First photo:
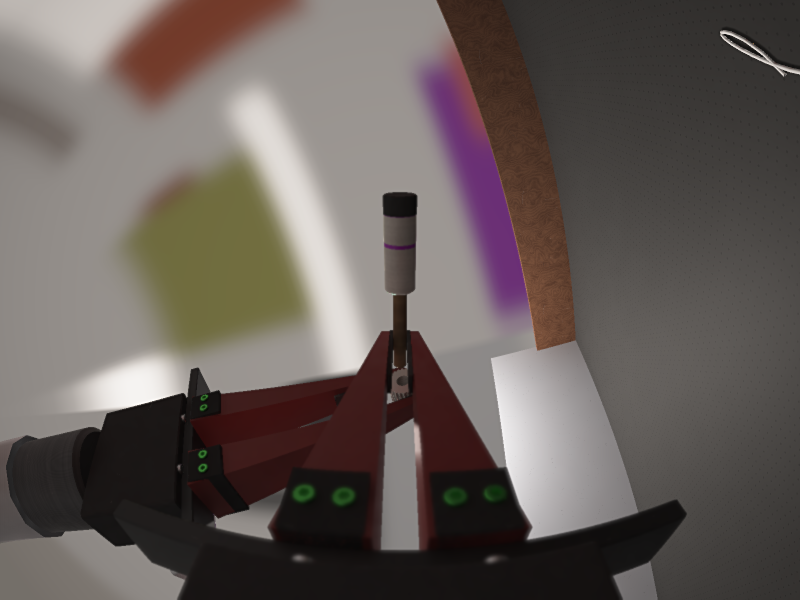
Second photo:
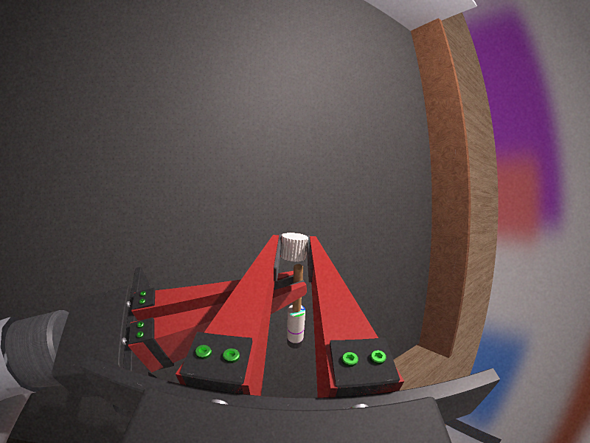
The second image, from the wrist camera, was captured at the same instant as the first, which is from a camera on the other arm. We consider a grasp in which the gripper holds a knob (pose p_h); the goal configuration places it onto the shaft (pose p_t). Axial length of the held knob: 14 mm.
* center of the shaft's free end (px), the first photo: (399, 365)
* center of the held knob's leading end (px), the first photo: (402, 380)
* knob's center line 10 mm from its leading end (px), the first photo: (406, 392)
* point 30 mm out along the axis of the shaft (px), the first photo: (399, 408)
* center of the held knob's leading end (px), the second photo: (292, 256)
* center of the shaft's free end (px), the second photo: (298, 266)
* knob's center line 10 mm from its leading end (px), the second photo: (294, 242)
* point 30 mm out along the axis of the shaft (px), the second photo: (300, 225)
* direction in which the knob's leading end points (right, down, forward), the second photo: [-0.11, 0.97, 0.20]
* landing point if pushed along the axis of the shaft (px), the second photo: (292, 266)
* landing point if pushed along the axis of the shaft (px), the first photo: (403, 369)

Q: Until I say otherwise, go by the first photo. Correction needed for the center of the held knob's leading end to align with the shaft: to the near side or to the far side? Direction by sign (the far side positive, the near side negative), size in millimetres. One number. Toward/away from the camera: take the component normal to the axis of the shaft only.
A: 3.5

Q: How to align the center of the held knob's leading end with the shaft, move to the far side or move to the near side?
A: far side

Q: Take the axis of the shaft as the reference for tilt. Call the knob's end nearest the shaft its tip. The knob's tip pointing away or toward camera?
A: toward

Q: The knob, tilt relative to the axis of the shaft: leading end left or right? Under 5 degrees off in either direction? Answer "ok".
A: left

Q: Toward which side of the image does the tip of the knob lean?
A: Left

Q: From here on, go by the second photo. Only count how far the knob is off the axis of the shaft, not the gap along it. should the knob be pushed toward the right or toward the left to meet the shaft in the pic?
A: toward the right

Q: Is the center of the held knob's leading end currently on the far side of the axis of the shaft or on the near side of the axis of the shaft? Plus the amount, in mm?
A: near side, 0.1 mm
